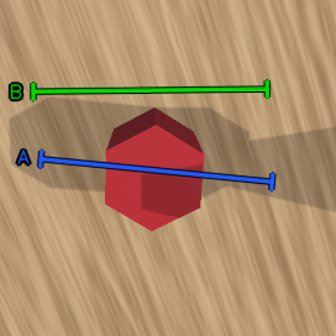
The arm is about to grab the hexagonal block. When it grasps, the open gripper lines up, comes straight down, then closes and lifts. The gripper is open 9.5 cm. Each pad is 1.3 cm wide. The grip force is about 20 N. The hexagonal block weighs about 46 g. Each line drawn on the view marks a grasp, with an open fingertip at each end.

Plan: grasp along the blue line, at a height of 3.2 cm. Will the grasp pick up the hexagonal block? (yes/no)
yes
